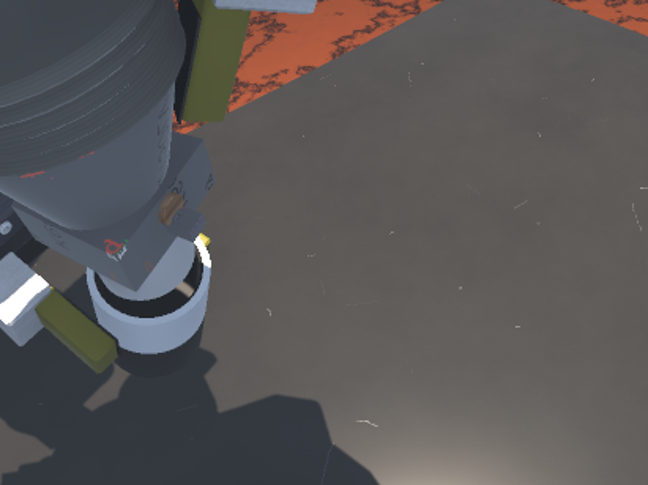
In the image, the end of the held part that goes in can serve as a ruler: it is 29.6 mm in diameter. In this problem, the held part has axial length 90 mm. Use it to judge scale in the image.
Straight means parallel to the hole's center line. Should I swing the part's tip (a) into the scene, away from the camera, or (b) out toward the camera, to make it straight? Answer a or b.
a

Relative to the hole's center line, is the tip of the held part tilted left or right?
Right

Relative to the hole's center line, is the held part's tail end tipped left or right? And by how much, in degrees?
12.8 degrees left

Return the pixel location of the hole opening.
(148, 267)

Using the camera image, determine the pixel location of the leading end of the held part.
(147, 259)

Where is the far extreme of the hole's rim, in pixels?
(144, 225)

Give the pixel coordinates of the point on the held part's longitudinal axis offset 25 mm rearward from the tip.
(122, 209)

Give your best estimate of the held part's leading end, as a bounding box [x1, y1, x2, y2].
[103, 221, 193, 300]

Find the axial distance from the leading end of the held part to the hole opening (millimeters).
6

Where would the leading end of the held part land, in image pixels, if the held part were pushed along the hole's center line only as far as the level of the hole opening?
(148, 268)

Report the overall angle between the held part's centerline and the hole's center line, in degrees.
13.7
